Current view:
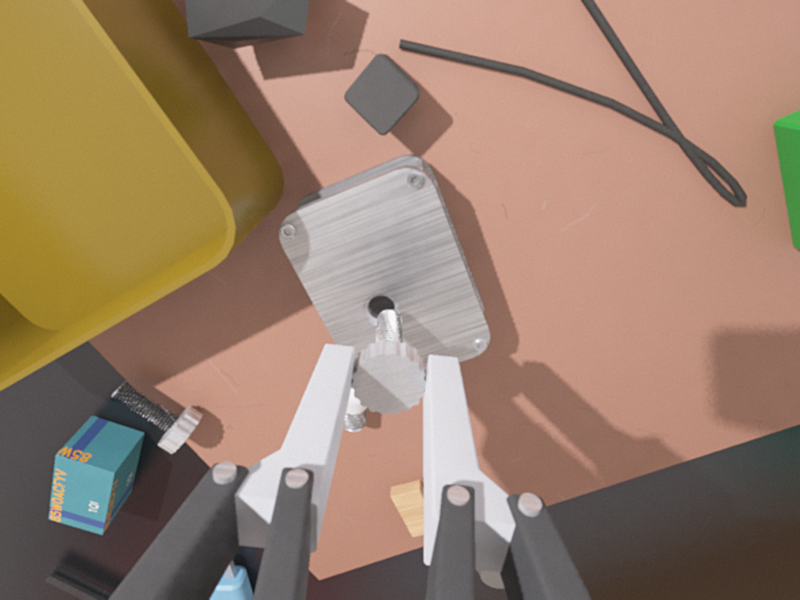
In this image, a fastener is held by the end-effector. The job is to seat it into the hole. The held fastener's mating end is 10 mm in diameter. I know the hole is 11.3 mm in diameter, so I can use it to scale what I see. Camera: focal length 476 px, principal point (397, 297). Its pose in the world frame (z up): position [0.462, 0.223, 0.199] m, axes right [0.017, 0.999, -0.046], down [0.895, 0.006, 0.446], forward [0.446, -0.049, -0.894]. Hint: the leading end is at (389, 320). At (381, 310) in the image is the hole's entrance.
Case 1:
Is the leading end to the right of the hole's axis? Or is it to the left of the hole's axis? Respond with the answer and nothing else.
right
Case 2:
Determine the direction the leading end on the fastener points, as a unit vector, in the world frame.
[-0.01, -0.06, -1.00]
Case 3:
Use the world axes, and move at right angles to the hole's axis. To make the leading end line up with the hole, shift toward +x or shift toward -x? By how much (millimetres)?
-x, 0.2 mm
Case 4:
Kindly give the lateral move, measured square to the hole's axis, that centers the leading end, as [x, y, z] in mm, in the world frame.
[-0.2, -4.0, 0.0]
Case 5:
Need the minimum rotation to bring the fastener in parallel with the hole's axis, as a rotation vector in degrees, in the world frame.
[3, 0, 0]
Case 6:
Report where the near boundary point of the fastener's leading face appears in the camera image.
(391, 309)
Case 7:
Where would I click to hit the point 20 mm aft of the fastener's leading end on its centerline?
(389, 348)
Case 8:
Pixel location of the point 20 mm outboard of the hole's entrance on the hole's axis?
(376, 335)
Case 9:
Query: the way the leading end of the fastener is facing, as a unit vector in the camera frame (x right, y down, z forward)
[-0.01, -0.45, 0.89]
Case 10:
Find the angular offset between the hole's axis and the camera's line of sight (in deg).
28 degrees
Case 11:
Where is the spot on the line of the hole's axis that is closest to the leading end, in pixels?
(379, 319)
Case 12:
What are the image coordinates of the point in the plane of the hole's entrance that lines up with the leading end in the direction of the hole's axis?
(390, 310)
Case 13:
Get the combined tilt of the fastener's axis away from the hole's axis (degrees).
3 degrees
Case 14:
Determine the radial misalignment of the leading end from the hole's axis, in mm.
4.0 mm
